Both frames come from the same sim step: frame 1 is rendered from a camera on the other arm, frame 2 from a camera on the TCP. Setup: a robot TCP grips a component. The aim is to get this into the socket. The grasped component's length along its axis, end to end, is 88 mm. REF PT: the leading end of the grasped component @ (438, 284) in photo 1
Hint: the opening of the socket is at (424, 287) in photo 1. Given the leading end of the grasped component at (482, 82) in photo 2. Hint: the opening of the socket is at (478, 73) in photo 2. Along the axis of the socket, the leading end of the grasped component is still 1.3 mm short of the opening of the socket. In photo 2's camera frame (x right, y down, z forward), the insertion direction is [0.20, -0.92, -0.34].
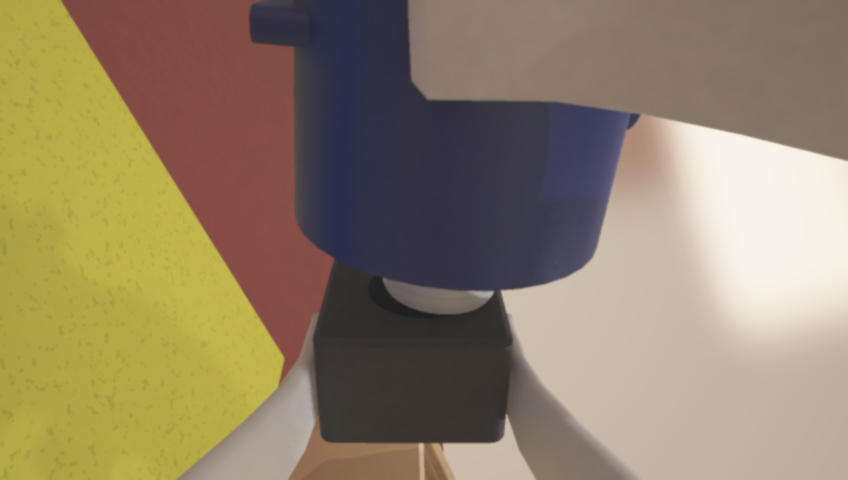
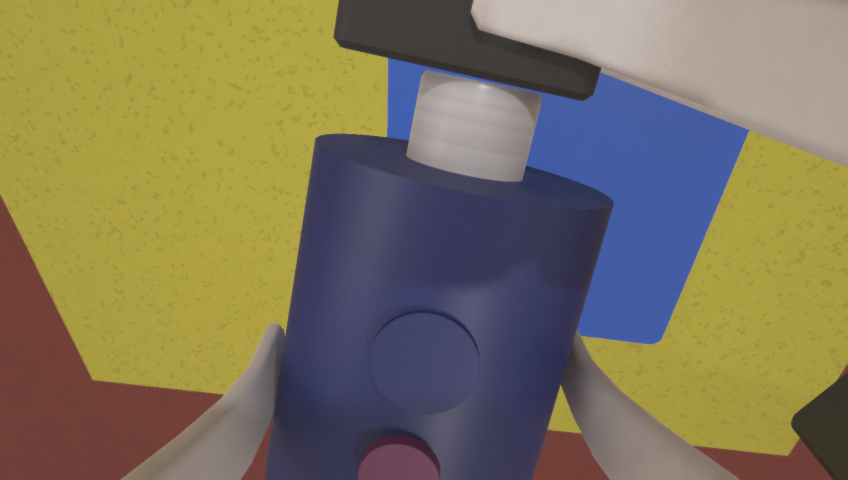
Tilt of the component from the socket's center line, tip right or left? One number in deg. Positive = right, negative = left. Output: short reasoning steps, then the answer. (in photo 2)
Tip at (482, 82)
50 mm back along its center line: (429, 324)
If it were straight, that would be at (427, 316)
The difference has a component of 3.0 px right
At about 4.7 px/mm, that's 3.0 / 4.7 = 0.6 mm
Its rear end leans asin(0.6 / 50) = 1° that way, so its tip points left
Final answer: -1
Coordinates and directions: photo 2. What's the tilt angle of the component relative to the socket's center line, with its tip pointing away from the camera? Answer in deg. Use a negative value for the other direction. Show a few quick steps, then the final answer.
Tip at (482, 82)
50 mm back along its center line: (429, 324)
If it were straight, that would be at (427, 316)
The difference has a component of 8.4 px closer to the camera
At about 2.16 px/mm, that's 8.4 / 2.16 = 3.9 mm
Its rear end leans asin(3.9 / 50) = 4° that way, so its tip points farther from the camera
Final answer: 4
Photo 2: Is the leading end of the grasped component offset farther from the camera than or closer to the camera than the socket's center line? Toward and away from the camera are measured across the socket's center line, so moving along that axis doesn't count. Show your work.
Photo 2: tip at (482, 82), socket at (478, 73)
Photo 1: tip at (438, 284), socket at (424, 287)
Let g be the gap along the axis, d the offset away from photo 2's camera, and s the offset to the right in photo 2
s ≈ 1.3 mm
In photo 2 it looks 1.5 mm out along the axis: 1.0 g - 0.05 d = 1.5
In photo 1 it looks 2.7 mm across the axis (right is positive): -1.0 d + 0.04 s = 2.7
Solving: g = 1.4 mm, d = -2.6 mm
Final answer: Closer
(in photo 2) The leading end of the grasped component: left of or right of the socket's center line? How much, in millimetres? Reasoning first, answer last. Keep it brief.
Tip at (482, 82), socket at (478, 73)
Gap along the axis ≈ 1.3 mm
Pushed straight in, it lands at (484, 75)
Its miss has a component of 6.8 px right
Scale that way ≈ 5.29 px/mm
Offset = 6.8 / 5.29 = 1.3 mm
Final answer: 1.3 mm right
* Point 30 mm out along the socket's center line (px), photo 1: (427, 148)
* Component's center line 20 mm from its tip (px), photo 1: (448, 194)
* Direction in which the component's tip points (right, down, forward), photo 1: [-0.09, 0.89, 0.44]
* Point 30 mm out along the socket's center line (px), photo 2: (444, 219)
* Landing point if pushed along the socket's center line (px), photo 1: (437, 290)
